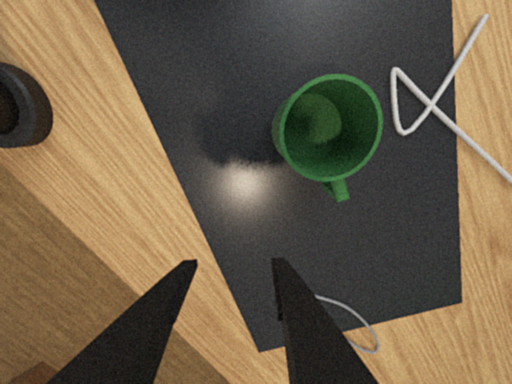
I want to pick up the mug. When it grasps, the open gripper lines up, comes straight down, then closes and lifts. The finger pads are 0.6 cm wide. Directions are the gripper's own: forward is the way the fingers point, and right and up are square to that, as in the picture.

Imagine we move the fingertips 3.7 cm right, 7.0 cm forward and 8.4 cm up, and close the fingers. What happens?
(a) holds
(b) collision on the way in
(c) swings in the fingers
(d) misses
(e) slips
a

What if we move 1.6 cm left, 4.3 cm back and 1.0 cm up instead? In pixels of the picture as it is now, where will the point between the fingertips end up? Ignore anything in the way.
(187, 303)

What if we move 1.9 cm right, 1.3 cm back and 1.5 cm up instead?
(263, 253)

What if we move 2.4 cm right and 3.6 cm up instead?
(271, 210)

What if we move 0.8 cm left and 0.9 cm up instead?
(220, 249)

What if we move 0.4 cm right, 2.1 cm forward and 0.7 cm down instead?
(243, 251)

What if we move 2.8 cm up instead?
(232, 223)

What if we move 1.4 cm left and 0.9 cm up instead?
(211, 249)

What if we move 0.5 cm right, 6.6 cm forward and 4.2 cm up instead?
(244, 175)
